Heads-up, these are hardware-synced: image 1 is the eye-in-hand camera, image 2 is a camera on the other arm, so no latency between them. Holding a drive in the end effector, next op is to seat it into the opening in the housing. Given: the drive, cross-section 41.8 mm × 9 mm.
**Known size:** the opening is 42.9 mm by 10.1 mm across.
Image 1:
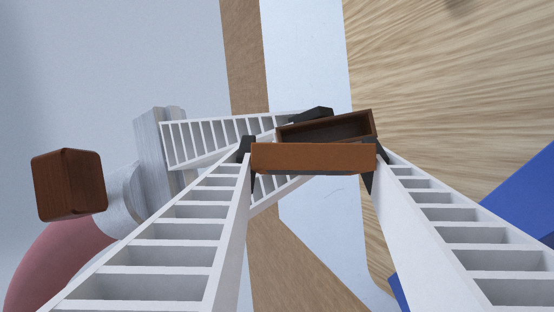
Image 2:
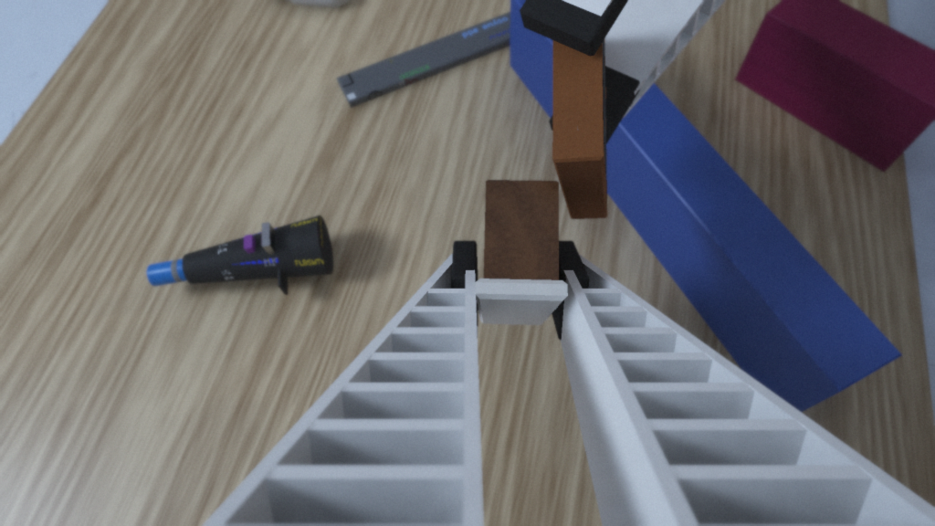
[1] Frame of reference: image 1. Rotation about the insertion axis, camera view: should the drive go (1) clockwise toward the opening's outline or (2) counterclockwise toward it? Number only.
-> 2

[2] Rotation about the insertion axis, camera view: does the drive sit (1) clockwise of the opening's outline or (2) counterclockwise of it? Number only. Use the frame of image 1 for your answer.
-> 1

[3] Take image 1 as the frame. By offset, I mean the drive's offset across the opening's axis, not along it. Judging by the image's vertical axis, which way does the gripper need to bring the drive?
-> Up

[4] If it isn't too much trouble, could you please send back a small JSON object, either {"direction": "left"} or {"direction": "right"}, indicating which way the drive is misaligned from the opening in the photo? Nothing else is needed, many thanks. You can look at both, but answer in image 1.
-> {"direction": "left"}

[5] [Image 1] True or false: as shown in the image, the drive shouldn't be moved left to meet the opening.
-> True

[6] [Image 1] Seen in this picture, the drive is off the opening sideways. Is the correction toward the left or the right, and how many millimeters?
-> Toward the right, 10.3 mm
